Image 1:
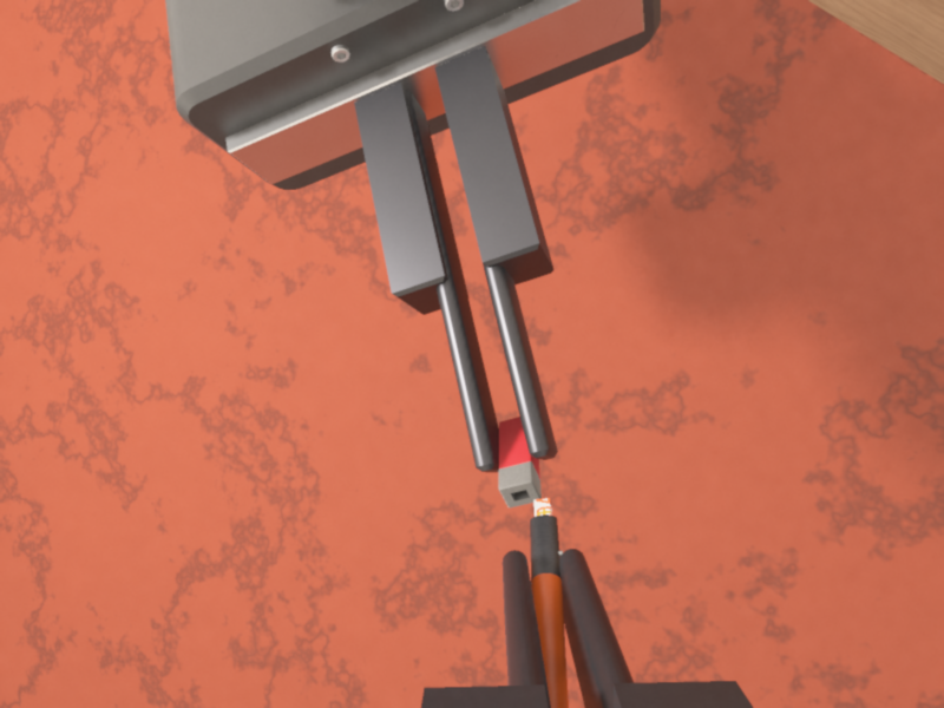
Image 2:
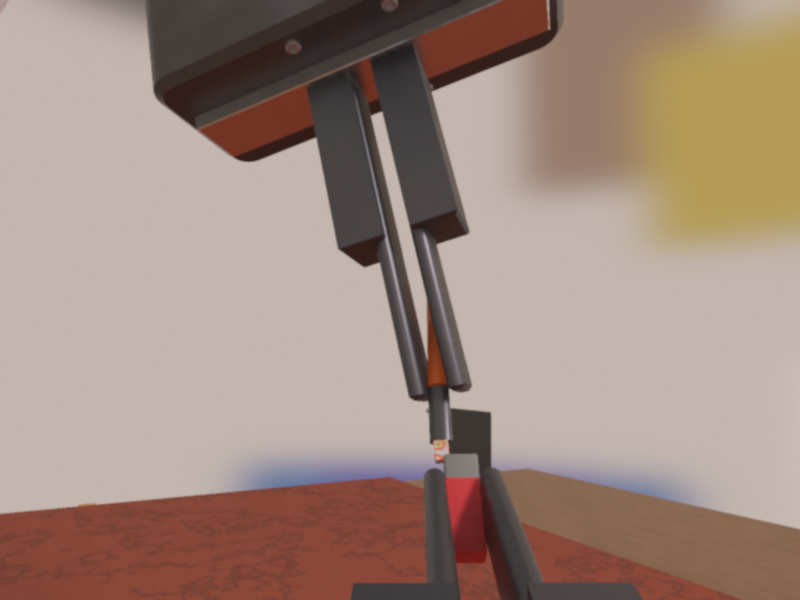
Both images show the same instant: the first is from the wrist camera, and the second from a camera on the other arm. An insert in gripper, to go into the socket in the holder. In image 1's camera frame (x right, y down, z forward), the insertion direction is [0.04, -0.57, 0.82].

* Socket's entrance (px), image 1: (520, 495)
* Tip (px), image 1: (542, 502)
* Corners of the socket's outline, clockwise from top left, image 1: (510, 493), (526, 489), (530, 497), (514, 501)
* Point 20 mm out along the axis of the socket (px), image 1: (522, 567)
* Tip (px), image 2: (442, 461)
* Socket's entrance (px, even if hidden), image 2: (459, 460)
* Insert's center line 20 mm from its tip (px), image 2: (438, 395)
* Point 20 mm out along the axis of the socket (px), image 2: (454, 395)
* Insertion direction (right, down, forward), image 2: [-0.01, 0.72, -0.70]
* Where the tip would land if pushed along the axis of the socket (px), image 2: (442, 465)
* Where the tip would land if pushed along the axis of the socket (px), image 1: (542, 499)
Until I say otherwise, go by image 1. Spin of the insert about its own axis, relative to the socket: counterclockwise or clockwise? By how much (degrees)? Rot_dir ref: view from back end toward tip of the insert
10 degrees clockwise
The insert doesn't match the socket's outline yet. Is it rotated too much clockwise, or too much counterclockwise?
It's rotated too much clockwise.
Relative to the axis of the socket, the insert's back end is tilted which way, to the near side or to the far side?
Near side
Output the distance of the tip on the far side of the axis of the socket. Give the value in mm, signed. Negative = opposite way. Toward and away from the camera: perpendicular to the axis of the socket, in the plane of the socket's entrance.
1.5
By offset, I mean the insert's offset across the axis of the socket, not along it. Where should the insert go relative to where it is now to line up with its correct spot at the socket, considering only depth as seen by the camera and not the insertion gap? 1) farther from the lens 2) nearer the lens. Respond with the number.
2
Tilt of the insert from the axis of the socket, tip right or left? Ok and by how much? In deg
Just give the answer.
1 degree right
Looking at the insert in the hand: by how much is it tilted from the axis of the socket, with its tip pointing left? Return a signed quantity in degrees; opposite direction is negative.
-1
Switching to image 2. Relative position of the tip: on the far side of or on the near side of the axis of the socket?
Far side
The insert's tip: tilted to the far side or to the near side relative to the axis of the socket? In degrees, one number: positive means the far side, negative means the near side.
3
